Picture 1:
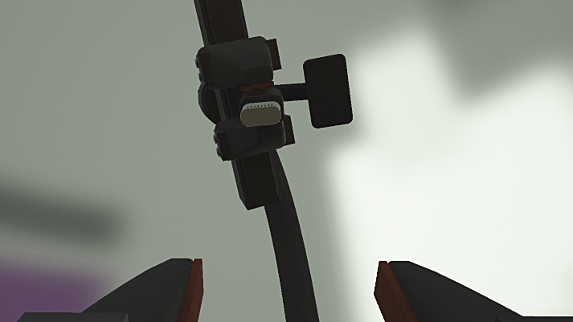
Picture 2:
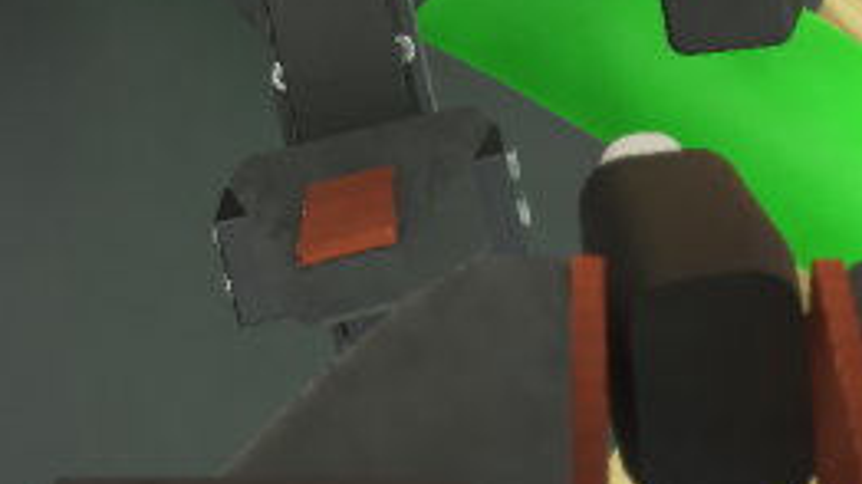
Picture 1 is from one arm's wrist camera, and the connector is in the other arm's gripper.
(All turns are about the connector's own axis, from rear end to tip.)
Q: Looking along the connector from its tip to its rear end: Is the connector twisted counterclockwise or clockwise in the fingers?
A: clockwise

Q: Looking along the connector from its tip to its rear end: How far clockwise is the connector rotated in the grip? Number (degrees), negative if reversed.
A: +6
